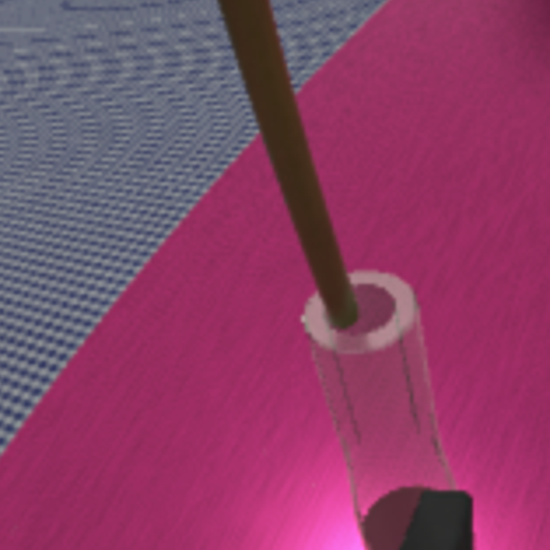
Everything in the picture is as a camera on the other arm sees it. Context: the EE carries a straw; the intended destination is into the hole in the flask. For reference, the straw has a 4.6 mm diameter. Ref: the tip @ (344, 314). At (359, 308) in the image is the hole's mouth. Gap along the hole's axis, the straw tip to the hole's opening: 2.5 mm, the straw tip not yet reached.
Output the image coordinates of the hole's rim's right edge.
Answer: (395, 300)

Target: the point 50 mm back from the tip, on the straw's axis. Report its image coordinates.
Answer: (256, 46)

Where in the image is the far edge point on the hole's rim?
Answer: (354, 285)

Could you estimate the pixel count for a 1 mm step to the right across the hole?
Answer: 6.8

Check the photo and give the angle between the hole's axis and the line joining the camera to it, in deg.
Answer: 47°

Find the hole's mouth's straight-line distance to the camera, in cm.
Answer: 12.3 cm

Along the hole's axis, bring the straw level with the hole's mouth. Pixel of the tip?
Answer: (347, 326)

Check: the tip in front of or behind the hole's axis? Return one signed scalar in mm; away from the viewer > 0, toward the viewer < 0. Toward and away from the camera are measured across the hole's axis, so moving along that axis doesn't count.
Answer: -3

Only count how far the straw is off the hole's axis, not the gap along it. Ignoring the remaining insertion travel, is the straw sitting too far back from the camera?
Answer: No.

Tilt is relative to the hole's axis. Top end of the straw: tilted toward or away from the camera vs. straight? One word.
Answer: toward

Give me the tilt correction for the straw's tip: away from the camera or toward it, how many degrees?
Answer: Toward the camera, 15°
